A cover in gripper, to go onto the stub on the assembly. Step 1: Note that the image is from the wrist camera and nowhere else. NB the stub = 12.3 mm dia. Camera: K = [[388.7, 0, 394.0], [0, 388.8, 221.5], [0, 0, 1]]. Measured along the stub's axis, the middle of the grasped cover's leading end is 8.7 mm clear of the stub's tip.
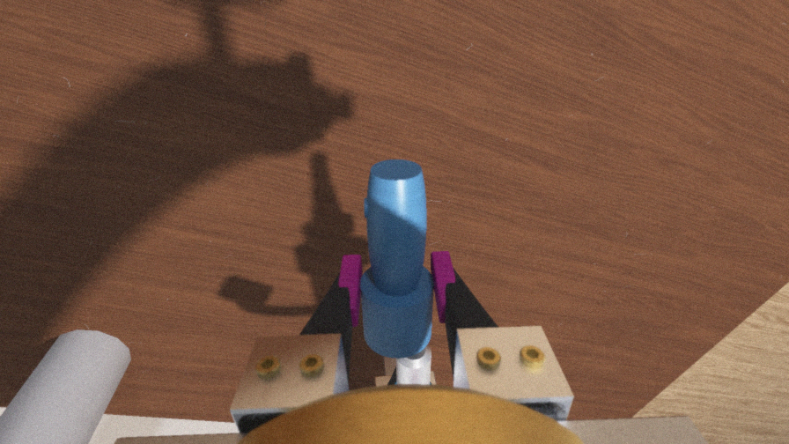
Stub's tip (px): [413, 349]
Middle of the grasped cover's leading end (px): [397, 331]
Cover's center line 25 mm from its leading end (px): [397, 271]
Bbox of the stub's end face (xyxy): [401, 339, 425, 359]
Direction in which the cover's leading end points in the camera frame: [0.01, 0.85, 0.53]
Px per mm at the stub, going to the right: 2.9
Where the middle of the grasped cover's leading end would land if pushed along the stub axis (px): [398, 347]

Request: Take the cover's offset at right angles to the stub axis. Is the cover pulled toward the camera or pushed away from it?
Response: pushed

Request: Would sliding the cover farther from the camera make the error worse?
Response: Yes

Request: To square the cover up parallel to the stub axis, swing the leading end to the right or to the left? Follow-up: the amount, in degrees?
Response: 1 deg right

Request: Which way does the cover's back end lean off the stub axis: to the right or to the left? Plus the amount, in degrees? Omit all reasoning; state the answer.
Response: 1 deg right

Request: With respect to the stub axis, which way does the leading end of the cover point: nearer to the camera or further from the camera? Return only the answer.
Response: Nearer
